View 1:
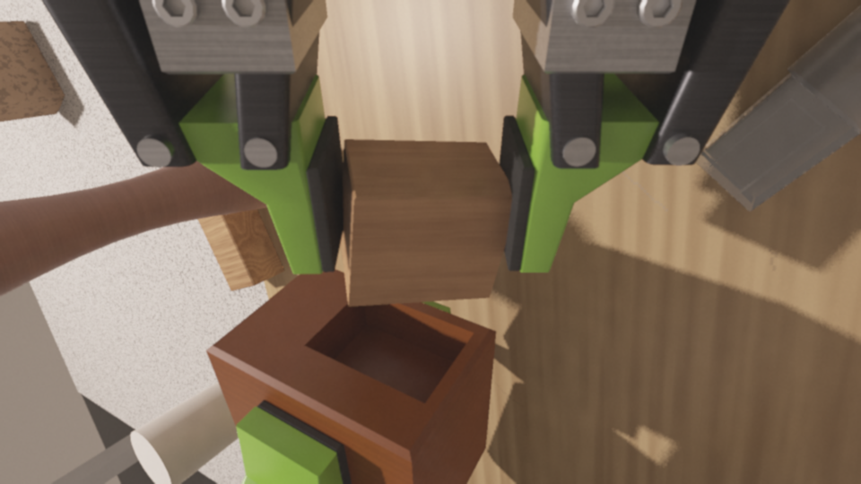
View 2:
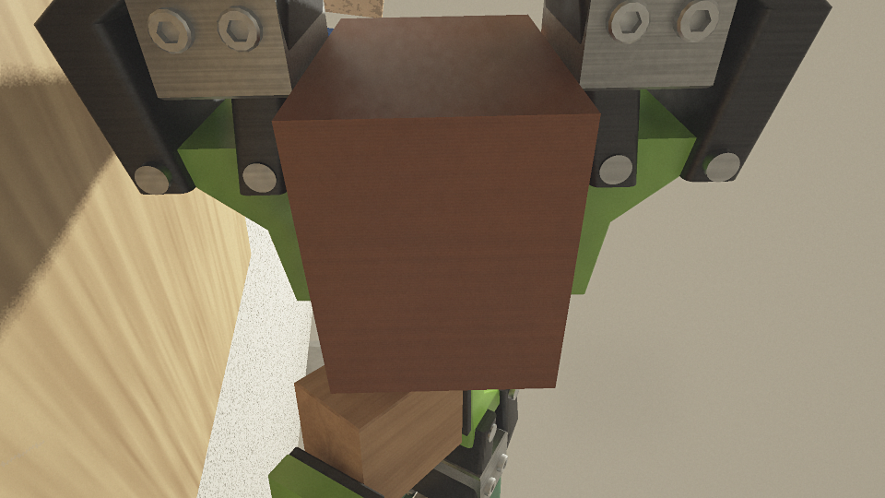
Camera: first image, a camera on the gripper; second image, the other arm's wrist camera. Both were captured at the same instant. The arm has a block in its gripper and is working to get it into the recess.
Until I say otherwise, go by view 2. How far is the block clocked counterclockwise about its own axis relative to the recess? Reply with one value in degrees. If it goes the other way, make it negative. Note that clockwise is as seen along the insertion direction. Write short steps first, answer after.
Across its leading end, its midline runs from (324, 405) to (429, 336)
Matched to the recess, that would run from (374, 419) to (387, 327)
So it's rolled about 42° counterclockwise
=> 42

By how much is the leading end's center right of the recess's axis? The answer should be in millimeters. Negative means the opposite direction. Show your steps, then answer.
Leading end at (381, 367), recess at (423, 316)
Gap along the axis ≈ 13.0 mm
Pushed straight in, it lands at (375, 319)
Its miss has a component of 47.9 px left
Scale that way ≈ 5.39 px/mm
Offset = 47.9 / 5.39 = 8.9 mm
=> -8.9

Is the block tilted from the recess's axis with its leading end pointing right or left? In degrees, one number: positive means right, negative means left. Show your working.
Leading end at (381, 367)
20 mm back along its center line: (386, 441)
If it were straight, that would be at (389, 429)
The difference has a component of 3.3 px left
At about 4.59 px/mm, that's 3.3 / 4.59 = 0.7 mm
Its back end leans asin(0.7 / 20) = 2° that way, so its leading end points right
=> 2

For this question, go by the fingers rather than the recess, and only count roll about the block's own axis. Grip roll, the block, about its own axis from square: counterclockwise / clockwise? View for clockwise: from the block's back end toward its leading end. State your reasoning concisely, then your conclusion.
Across its leading end, its midline runs from (324, 405) to (429, 336)
Square in the fingers, that would run from (334, 411) to (419, 332)
So it's rolled about 11° counterclockwise
=> Counterclockwise

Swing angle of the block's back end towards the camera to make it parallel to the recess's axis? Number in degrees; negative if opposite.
-9
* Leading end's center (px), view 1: (412, 269)
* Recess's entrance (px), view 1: (389, 339)
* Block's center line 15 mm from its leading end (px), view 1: (421, 212)
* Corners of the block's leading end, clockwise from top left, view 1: (340, 241), (464, 238), (489, 299), (348, 307)
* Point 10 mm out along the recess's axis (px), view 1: (386, 304)
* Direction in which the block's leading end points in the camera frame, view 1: [-0.14, 0.77, 0.63]
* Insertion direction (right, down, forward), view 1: [0.01, 0.81, 0.58]
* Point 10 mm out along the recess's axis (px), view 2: (425, 353)
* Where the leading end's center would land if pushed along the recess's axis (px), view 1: (414, 314)
